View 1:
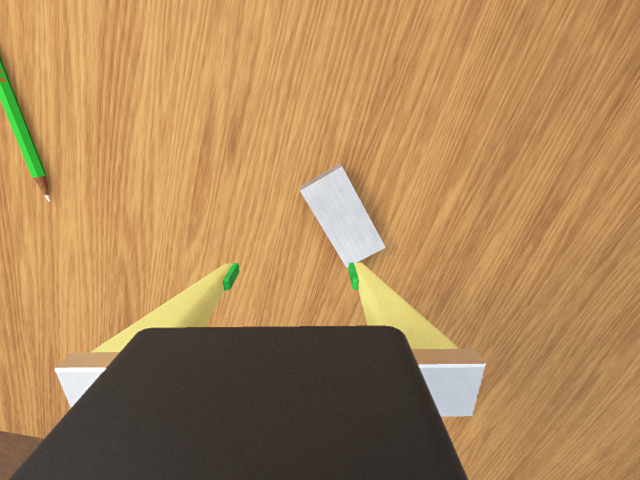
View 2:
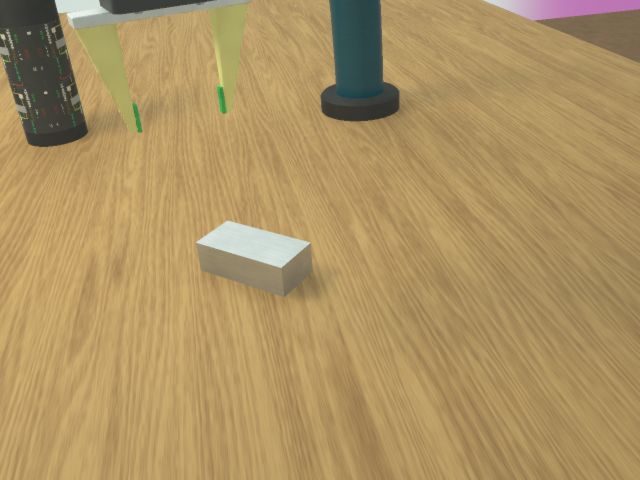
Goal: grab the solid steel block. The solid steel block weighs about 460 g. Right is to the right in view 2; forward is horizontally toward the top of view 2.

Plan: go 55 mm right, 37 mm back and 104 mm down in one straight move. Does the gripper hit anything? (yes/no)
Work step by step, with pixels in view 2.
Path of the gripper's tip: (182, 121) to (286, 294)
Height above the table: 115 mm to 11 mm
Nothing is in the way.
Answer: no
